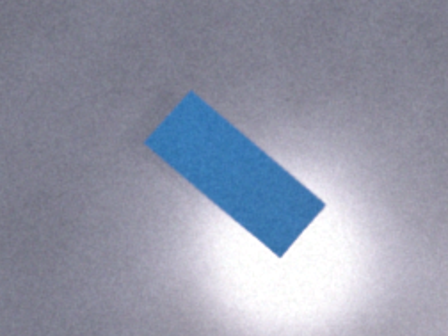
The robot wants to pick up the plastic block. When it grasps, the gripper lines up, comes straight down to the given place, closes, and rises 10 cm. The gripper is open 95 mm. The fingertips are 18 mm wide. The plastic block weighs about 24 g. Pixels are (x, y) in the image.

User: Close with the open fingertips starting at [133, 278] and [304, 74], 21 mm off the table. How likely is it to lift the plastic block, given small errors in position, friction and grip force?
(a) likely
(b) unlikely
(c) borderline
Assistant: b
